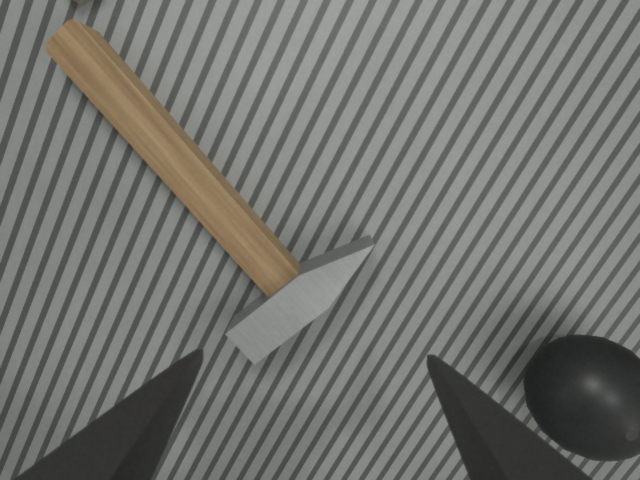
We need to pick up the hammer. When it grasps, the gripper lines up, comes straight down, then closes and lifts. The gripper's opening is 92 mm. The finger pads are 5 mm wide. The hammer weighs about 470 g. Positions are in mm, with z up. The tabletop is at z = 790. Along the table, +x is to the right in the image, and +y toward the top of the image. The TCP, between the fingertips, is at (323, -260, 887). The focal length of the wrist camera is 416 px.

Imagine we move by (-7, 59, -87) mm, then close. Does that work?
No.

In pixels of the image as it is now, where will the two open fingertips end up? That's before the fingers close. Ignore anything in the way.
(225, 187) and (383, 191)

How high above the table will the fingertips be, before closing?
9 mm
